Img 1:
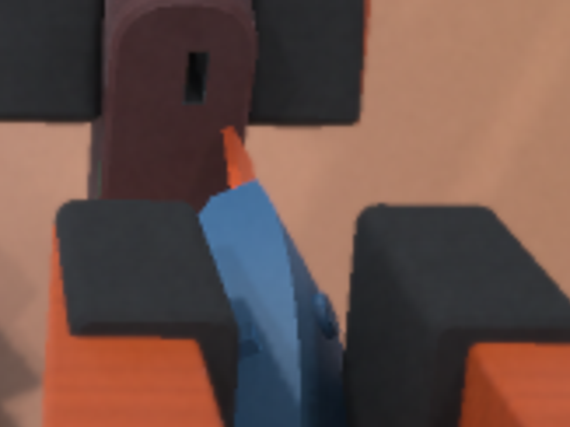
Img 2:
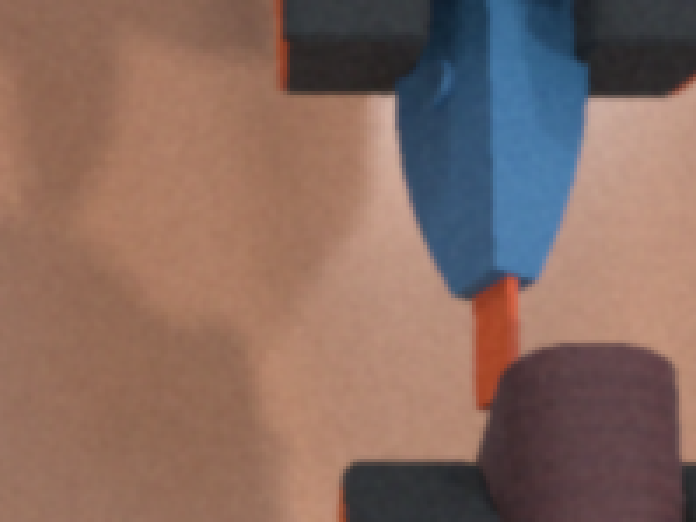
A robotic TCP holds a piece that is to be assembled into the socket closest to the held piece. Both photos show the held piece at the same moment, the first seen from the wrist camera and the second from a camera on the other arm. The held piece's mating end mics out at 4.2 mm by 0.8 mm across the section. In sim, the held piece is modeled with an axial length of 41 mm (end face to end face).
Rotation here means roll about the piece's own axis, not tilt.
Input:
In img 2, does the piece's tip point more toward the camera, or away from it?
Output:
toward
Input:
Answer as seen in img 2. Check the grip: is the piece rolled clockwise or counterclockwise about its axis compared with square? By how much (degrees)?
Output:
clockwise, 29 deg
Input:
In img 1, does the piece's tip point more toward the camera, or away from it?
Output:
away
